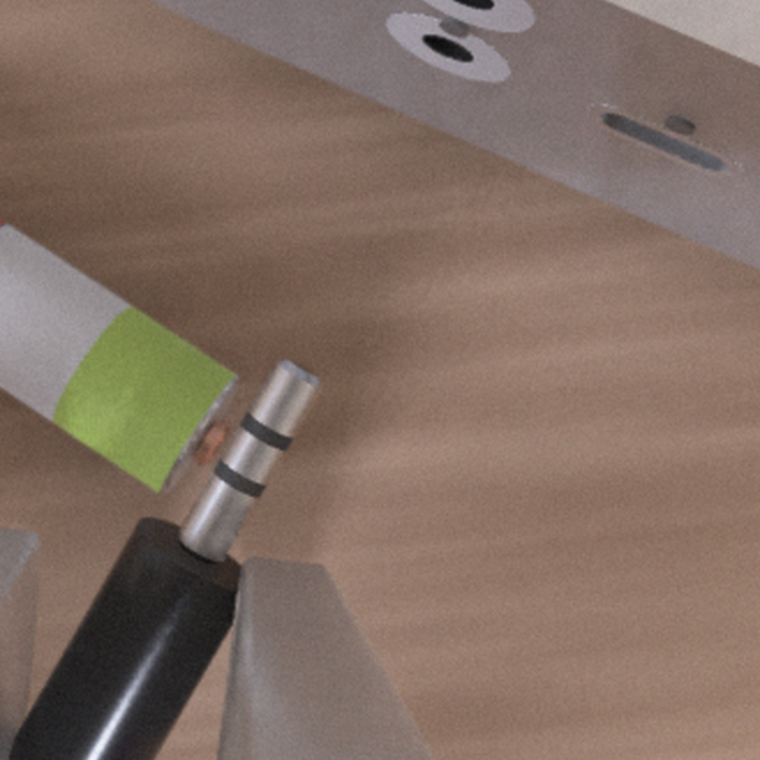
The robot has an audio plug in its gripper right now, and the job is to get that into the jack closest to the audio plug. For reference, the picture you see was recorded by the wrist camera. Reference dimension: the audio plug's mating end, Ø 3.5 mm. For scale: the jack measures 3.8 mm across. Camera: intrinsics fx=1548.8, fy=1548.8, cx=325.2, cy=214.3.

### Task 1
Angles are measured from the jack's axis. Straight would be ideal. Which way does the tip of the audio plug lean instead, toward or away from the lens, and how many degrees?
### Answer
Toward the lens, 14°
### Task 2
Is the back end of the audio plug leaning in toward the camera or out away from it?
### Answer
away
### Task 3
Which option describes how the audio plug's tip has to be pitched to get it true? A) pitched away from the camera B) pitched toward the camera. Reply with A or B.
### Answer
A
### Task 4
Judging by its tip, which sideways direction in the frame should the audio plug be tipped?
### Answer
Left
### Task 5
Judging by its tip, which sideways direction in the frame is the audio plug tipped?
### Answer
Right
